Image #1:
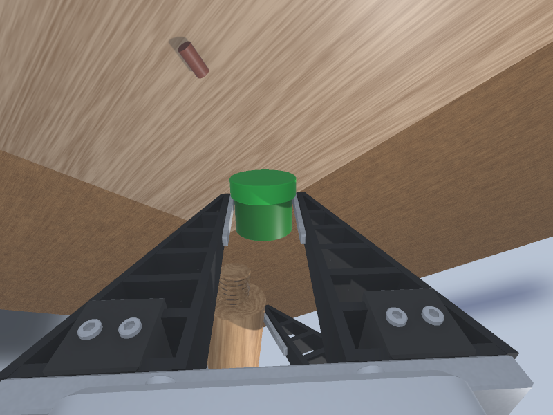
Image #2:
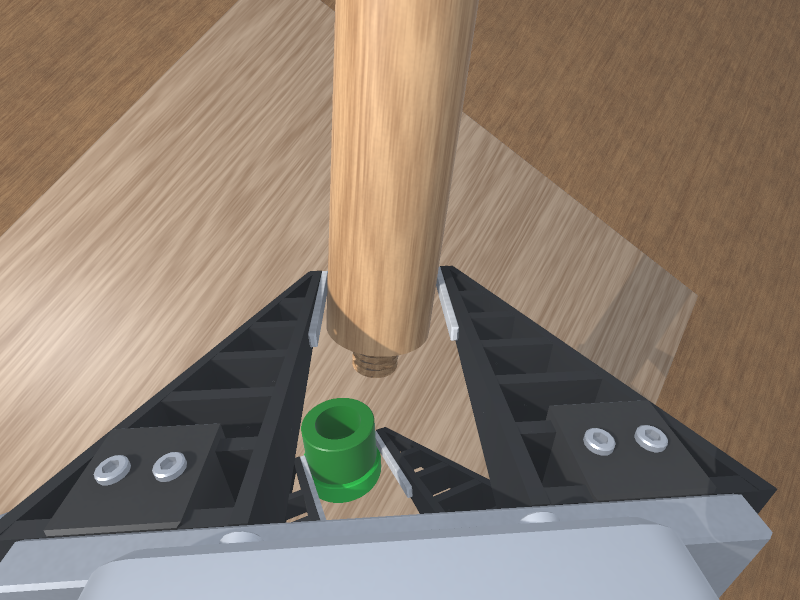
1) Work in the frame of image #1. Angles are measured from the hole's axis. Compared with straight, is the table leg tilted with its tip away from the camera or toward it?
It's tilted with its tip away from the camera.
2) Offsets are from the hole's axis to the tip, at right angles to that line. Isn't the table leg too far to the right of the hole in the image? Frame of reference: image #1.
No
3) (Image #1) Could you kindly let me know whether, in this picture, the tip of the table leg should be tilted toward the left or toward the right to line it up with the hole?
The tip should be tilted toward the left.
